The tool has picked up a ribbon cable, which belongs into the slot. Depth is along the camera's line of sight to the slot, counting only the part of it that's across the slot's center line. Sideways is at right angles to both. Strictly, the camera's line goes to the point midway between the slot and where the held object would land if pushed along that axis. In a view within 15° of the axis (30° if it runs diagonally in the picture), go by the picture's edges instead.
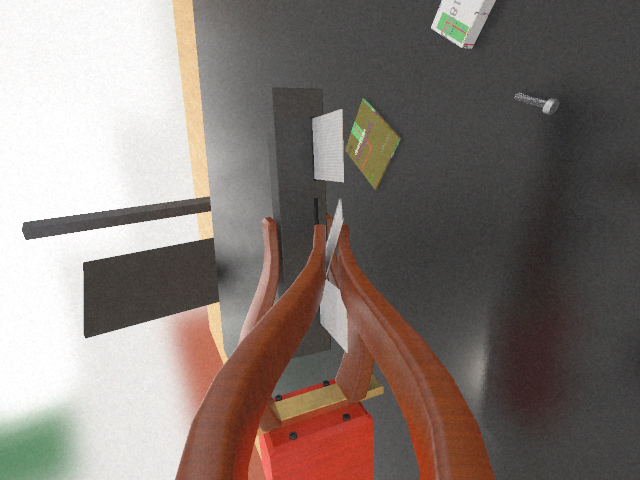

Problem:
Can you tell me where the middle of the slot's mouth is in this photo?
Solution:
[317, 227]
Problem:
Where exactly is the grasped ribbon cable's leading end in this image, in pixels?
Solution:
[332, 225]
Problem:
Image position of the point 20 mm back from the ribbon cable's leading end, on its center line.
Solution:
[332, 239]
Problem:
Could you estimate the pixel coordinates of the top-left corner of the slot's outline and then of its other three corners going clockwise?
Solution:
[314, 198], [318, 198], [320, 255], [316, 255]
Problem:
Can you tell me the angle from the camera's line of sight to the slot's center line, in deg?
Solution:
23
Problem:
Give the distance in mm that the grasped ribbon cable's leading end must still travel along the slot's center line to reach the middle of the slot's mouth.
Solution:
13.0 mm
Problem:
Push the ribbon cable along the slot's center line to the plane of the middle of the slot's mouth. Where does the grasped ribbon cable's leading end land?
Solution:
[322, 221]
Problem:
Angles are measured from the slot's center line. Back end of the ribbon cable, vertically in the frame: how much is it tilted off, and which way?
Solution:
16°, down
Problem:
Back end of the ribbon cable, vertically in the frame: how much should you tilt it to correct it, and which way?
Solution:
16°, up
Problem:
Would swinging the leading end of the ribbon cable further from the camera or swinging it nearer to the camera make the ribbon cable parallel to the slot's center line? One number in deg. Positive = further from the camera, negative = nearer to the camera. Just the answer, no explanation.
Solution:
-17
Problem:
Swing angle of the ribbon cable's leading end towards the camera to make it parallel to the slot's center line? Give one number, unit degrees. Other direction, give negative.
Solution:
17
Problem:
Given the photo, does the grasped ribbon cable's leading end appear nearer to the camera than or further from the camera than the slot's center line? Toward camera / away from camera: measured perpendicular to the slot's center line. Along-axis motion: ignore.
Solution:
Further
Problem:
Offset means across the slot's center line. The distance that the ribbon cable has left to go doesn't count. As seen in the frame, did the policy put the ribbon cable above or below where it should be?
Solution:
Above
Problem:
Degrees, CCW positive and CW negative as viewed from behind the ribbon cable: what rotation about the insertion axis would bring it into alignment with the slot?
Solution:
16°
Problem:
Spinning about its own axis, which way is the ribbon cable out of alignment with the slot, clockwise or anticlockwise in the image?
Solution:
It's out clockwise.
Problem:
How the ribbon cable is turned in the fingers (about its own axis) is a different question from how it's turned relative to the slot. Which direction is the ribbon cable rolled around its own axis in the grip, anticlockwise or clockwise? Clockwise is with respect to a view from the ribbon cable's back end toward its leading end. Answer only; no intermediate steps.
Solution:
Clockwise
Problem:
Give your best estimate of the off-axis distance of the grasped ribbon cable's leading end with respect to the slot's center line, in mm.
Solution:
4.0
